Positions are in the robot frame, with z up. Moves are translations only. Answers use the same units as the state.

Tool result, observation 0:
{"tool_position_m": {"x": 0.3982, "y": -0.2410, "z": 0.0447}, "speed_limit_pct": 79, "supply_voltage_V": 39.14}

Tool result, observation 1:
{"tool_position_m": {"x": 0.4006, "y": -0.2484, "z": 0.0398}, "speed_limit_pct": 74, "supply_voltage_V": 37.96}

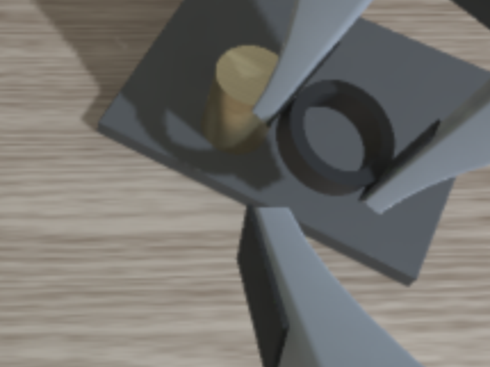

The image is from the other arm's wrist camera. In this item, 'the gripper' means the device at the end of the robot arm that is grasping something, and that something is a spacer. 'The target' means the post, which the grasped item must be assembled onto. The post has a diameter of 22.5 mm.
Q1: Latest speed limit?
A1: 74%
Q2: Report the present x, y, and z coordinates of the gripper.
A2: {"x": 0.4006, "y": -0.2484, "z": 0.0398}
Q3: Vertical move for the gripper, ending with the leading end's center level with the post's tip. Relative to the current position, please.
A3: {"x": 0.0000, "y": 0.0000, "z": -0.0049}
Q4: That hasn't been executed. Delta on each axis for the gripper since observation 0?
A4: {"x": 0.0024, "y": -0.0074, "z": -0.0049}
